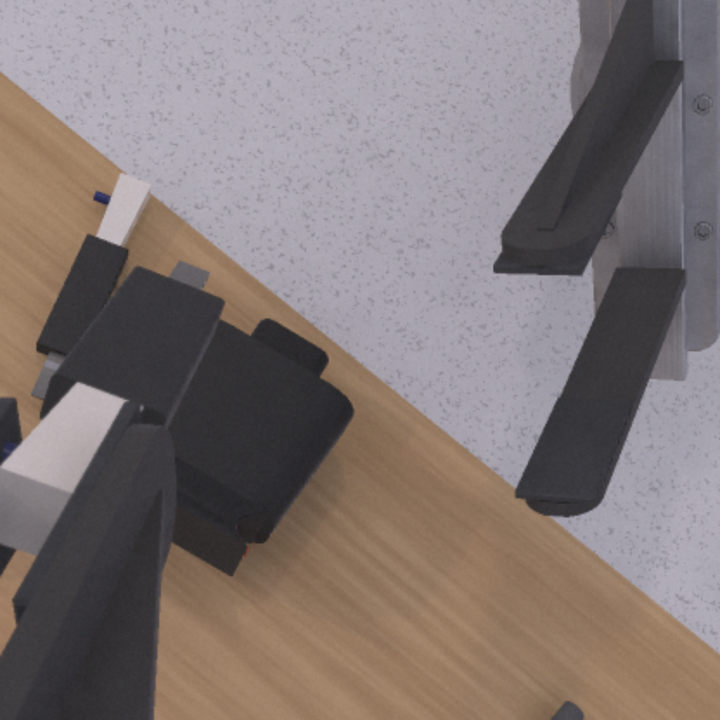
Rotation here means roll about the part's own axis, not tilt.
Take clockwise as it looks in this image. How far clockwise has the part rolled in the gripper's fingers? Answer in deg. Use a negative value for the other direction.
21
